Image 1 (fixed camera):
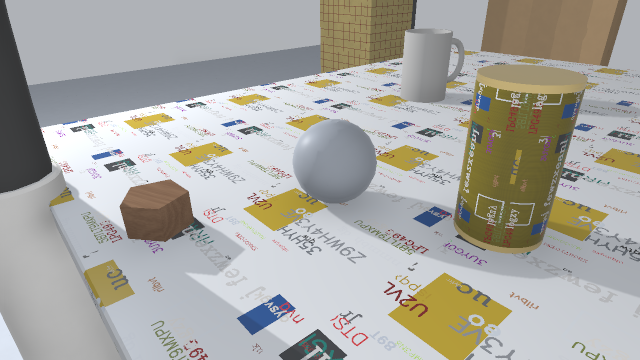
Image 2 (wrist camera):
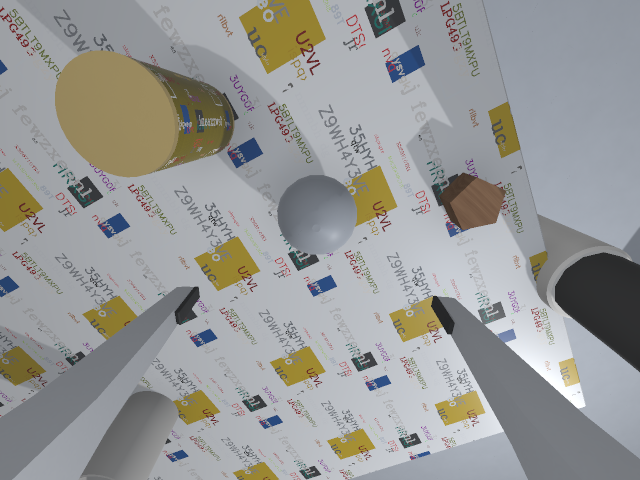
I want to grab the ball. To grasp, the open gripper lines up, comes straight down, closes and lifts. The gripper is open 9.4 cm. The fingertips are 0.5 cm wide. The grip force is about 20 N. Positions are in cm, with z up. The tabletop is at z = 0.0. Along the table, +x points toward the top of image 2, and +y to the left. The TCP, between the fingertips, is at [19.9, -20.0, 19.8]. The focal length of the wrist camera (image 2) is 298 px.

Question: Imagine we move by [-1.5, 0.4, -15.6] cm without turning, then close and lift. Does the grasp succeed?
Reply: Yes

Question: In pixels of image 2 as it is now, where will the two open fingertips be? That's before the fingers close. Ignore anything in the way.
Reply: [264, 215] and [367, 219]

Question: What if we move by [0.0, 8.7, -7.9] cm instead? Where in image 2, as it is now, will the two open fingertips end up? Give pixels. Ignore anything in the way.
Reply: [114, 227] and [257, 232]

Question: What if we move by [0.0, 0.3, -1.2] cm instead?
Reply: [204, 276] and [416, 285]

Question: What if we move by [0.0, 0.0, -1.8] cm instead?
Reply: [214, 270] and [418, 279]

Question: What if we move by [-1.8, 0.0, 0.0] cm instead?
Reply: [206, 328] and [425, 337]
